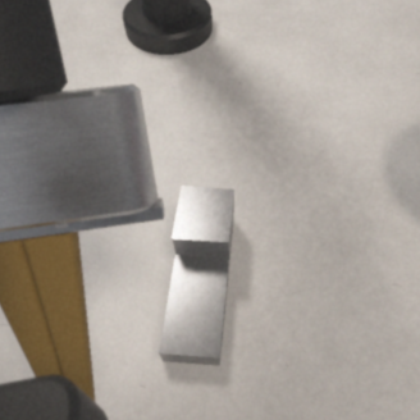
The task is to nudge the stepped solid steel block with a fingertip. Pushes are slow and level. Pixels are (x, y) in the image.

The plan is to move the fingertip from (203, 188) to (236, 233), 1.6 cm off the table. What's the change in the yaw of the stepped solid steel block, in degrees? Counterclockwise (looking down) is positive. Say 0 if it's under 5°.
-18
